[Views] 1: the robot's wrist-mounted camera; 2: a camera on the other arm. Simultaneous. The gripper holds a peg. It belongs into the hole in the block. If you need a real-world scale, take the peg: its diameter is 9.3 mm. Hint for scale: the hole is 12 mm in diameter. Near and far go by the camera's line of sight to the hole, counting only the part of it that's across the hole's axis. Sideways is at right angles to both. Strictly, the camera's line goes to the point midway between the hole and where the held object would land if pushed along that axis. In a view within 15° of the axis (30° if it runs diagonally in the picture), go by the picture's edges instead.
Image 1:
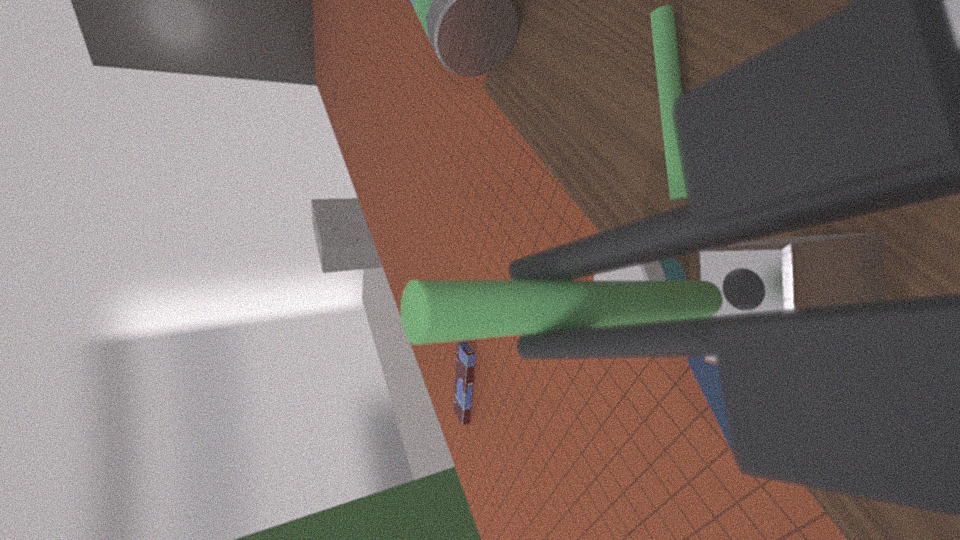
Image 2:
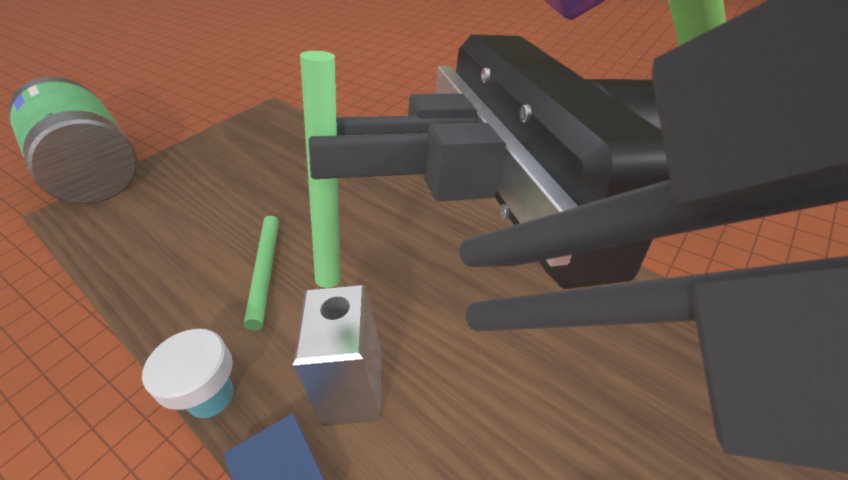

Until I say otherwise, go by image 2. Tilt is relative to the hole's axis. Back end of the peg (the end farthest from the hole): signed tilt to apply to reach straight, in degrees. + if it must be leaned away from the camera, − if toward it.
-3.6°
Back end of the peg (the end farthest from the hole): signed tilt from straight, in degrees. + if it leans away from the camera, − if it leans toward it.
3.6°
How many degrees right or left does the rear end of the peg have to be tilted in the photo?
10.8° left.
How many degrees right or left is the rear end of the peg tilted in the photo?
10.8° right.
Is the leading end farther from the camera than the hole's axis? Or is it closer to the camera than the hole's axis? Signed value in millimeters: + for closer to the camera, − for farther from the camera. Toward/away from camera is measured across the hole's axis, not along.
+0.5
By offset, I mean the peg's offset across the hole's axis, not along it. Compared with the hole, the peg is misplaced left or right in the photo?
Right
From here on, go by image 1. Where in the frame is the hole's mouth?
[742, 289]
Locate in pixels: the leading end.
[704, 298]
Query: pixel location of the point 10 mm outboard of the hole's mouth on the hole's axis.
[719, 293]
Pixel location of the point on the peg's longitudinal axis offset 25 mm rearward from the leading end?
[647, 301]
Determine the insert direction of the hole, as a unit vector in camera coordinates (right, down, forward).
[0.89, -0.10, 0.44]
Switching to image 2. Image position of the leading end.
[327, 279]
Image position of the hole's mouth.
[335, 307]
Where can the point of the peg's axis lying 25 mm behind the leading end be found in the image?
[325, 225]
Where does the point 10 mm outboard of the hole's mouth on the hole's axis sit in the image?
[329, 291]
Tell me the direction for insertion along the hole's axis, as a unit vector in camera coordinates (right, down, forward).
[0.06, 0.72, 0.69]
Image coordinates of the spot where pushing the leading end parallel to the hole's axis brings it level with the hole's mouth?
[336, 308]
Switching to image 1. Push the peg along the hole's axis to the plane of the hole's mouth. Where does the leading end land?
[745, 290]
